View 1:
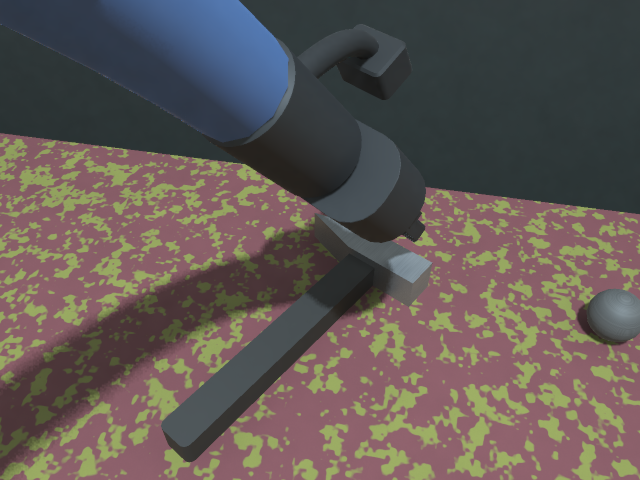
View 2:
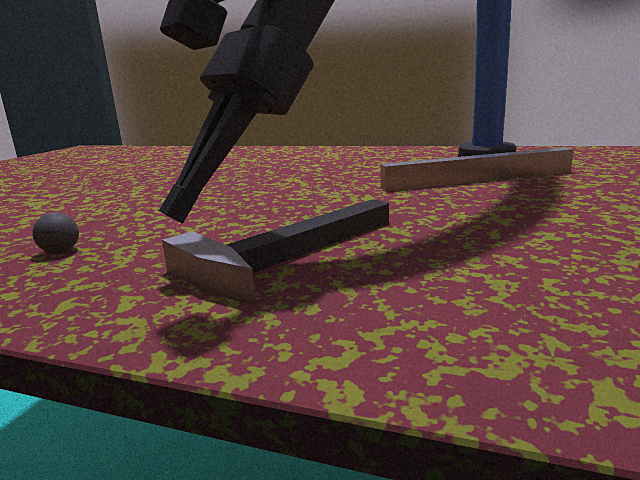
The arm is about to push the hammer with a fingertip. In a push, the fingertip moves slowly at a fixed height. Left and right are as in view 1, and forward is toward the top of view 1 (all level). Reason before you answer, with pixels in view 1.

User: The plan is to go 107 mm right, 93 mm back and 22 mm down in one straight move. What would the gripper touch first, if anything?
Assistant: Path of the gripper's tip: [411, 228] to [592, 355]
Height above the table: 48 mm to 26 mm
Nothing is in the way.
Answer: Nothing
